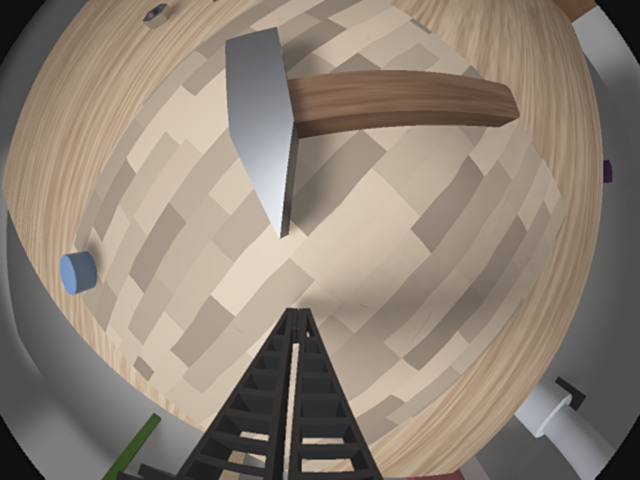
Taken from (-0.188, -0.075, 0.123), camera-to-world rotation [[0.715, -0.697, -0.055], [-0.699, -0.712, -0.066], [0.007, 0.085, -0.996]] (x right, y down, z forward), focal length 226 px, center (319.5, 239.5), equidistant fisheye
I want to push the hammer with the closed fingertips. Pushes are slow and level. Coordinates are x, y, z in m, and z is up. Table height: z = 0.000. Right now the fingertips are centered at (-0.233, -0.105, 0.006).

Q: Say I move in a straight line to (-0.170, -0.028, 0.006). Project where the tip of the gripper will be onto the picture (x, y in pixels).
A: (281, 136)

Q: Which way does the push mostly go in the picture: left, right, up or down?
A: up

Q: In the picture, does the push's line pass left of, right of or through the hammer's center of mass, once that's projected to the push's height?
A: Through it

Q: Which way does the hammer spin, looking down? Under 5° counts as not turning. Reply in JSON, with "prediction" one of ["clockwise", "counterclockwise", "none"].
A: {"prediction": "none"}

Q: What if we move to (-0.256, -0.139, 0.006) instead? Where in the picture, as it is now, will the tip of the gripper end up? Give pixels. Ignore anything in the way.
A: (312, 373)
